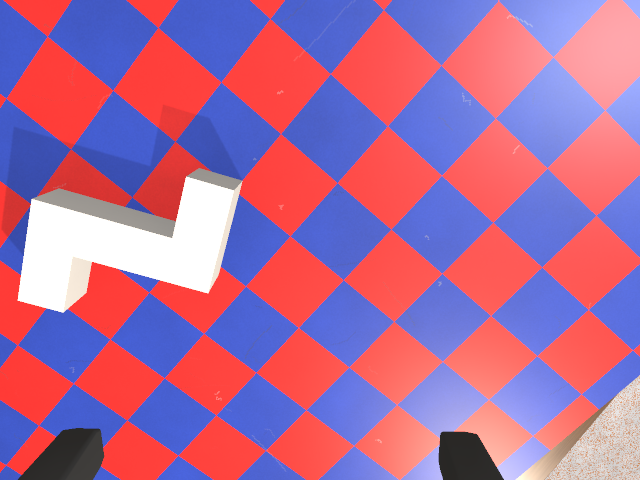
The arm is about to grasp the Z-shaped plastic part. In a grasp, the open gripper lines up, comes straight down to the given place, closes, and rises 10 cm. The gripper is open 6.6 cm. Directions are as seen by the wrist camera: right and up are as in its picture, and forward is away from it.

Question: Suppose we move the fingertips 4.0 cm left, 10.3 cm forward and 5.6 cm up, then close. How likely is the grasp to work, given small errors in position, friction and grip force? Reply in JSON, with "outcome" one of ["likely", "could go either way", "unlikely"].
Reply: {"outcome": "could go either way"}

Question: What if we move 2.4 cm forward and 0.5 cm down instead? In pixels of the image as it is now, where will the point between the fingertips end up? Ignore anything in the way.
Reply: [280, 426]

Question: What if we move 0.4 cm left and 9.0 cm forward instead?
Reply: [283, 348]
